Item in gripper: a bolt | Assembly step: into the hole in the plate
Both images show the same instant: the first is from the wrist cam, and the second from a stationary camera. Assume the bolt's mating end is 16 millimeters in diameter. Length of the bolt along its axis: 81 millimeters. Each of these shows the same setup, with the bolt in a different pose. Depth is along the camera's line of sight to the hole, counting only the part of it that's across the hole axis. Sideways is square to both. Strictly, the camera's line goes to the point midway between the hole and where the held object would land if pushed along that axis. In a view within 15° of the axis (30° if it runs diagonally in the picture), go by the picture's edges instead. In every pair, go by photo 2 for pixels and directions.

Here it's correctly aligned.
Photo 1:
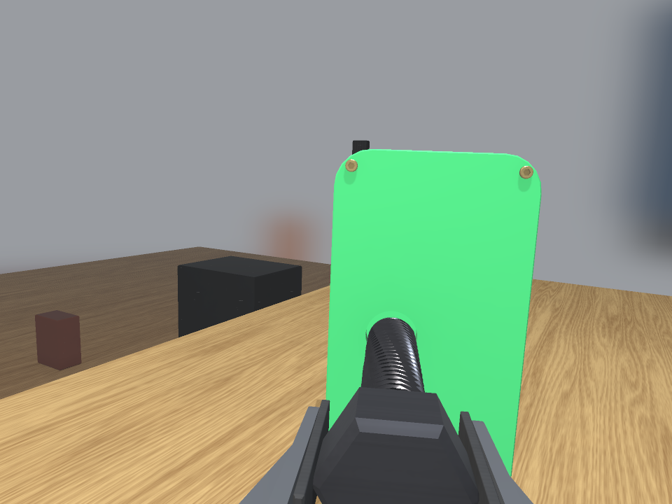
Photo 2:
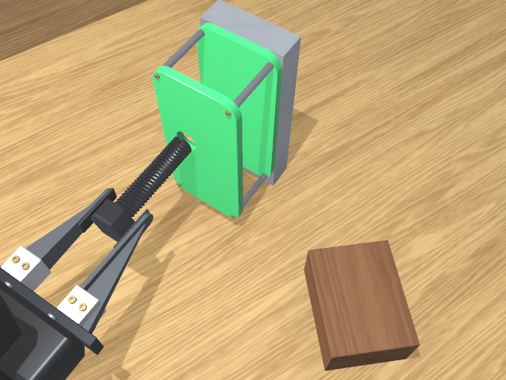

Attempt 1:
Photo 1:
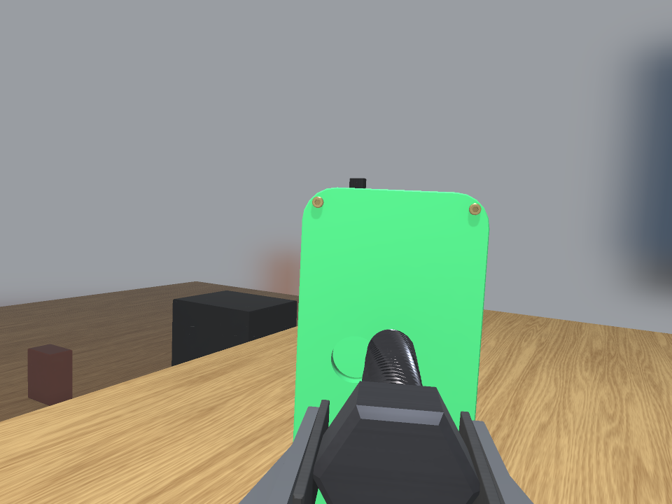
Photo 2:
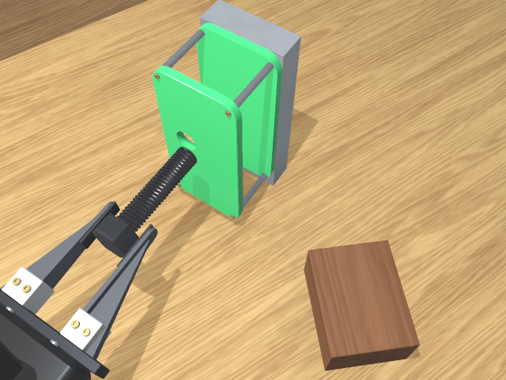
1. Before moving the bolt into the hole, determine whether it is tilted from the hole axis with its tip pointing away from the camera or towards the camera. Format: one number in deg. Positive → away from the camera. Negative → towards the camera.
0
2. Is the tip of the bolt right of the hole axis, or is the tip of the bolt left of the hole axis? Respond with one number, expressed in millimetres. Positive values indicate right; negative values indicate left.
+7.4
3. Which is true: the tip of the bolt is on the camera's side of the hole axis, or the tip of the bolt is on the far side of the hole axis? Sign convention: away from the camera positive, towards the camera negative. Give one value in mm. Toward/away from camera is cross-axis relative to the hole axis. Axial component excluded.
-12.3
